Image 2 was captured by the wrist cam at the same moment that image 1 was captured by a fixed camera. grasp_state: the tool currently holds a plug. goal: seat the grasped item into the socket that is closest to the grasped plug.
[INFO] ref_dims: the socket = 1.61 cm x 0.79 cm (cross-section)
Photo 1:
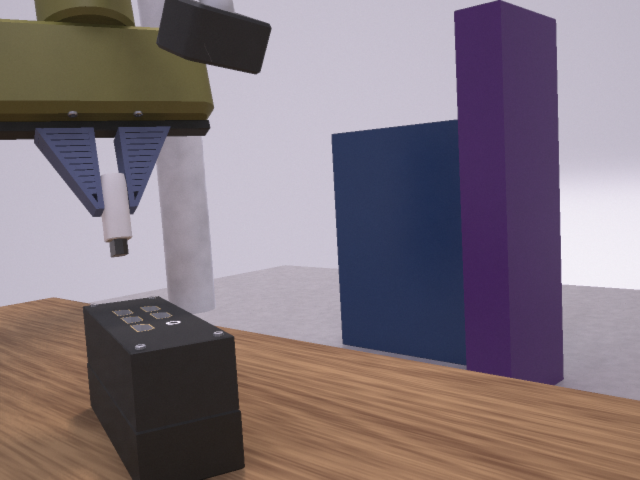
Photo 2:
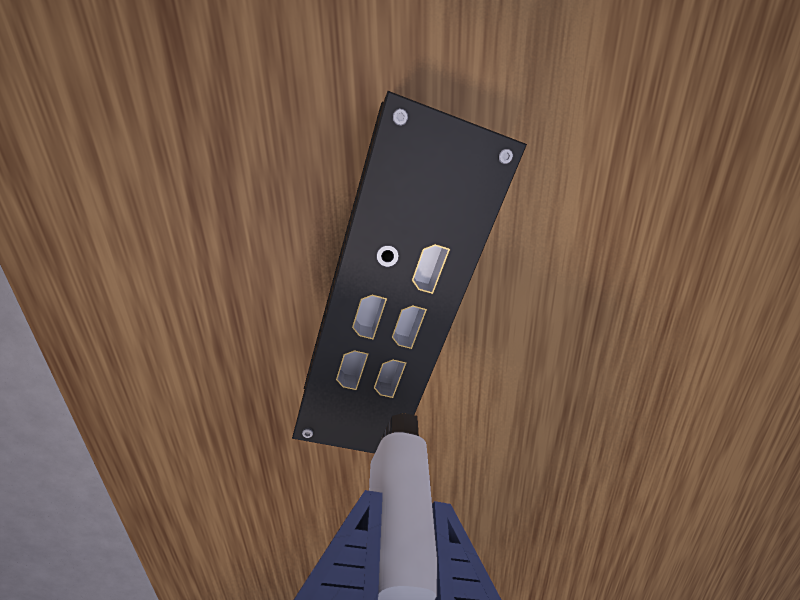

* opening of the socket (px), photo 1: (123, 312)
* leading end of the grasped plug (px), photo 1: (120, 255)
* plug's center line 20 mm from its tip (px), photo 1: (116, 218)
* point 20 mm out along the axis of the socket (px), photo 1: (120, 276)
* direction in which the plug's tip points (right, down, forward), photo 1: [0.13, 0.99, -0.07]
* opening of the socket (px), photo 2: (388, 378)
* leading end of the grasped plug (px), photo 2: (397, 429)
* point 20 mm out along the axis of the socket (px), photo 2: (392, 412)
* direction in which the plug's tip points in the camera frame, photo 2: [-0.02, -0.54, 0.84]
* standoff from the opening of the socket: 31.8 mm
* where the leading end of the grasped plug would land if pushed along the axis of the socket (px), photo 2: (391, 370)
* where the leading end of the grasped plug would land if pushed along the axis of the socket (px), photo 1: (125, 313)

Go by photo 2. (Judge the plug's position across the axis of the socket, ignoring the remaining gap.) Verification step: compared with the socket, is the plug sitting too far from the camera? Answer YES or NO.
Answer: NO

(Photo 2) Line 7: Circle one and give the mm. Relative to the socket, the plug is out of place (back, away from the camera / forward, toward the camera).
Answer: Forward, toward the camera, 3.4 mm

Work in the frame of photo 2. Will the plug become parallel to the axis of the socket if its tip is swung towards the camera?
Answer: no

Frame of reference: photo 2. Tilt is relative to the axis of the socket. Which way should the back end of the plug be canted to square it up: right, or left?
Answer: It should be canted right.

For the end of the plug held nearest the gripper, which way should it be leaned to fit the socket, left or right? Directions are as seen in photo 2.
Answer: right
